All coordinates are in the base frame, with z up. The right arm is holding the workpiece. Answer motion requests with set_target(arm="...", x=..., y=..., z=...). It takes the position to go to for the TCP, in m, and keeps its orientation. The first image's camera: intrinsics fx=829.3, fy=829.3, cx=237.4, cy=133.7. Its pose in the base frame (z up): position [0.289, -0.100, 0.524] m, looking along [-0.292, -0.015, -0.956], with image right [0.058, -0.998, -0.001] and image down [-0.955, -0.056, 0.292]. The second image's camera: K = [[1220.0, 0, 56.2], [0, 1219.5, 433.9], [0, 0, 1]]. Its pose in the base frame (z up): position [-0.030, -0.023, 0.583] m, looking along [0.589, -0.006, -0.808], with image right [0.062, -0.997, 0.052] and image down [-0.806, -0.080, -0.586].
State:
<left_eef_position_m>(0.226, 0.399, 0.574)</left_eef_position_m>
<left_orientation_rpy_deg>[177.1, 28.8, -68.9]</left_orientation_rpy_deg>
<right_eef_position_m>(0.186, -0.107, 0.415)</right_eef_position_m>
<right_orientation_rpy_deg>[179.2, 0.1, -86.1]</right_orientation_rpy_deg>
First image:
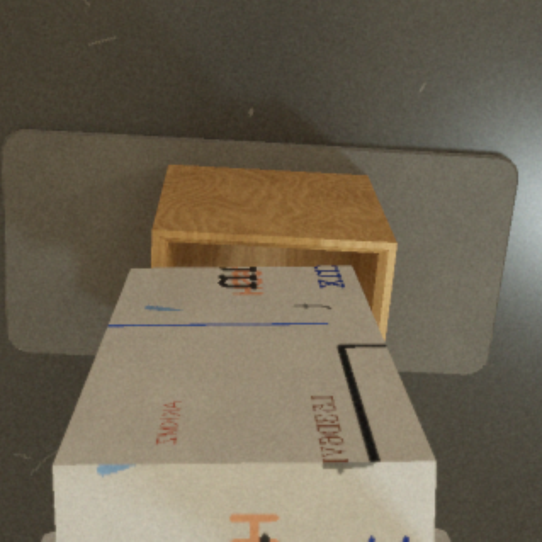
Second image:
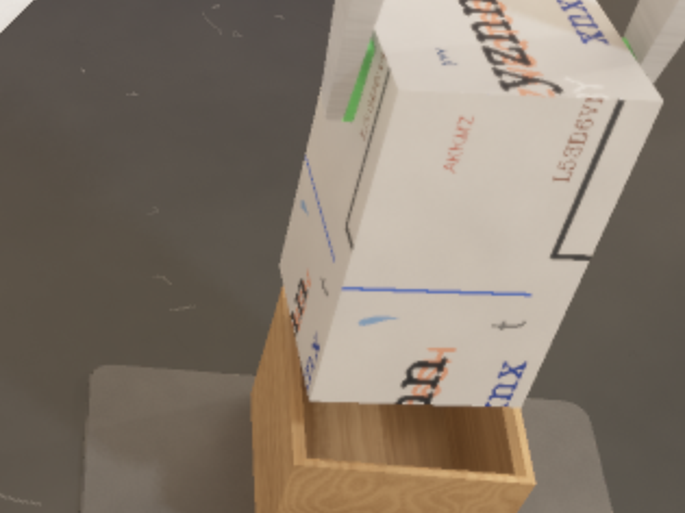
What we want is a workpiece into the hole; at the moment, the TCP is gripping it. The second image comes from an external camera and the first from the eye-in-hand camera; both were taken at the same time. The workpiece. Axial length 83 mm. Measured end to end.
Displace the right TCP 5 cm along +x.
set_target(arm="right", x=0.236, y=-0.107, z=0.415)
